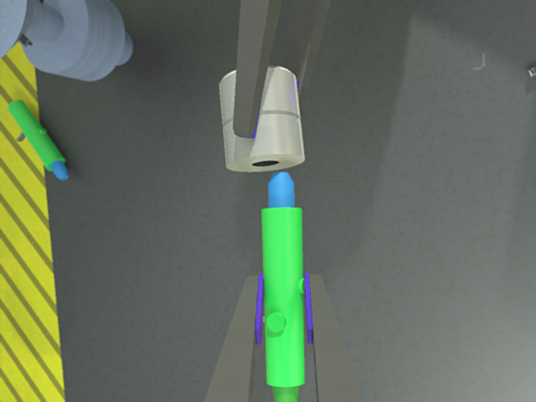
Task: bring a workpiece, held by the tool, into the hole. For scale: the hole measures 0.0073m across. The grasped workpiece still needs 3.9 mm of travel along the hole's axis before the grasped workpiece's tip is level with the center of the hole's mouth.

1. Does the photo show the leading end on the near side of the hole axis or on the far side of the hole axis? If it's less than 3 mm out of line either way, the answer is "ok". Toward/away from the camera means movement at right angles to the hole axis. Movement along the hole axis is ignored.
near side
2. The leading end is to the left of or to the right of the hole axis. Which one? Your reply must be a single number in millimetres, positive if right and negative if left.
3.8
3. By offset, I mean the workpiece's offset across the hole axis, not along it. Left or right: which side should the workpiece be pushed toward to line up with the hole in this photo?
left
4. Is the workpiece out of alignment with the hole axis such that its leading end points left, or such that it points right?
right
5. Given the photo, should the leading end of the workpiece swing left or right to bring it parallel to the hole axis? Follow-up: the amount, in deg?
4 degrees left
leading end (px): [280, 173]
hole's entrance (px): [265, 163]
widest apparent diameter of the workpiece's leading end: 15 px
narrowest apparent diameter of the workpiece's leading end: 2 px
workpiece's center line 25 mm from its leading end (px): [282, 269]
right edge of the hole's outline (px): [278, 162]
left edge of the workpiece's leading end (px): [273, 173]
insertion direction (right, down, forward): [-0.10, -0.99, 0.13]
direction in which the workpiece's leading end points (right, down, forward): [-0.02, -0.99, 0.11]
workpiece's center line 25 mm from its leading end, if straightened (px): [290, 268]
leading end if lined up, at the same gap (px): [266, 177]
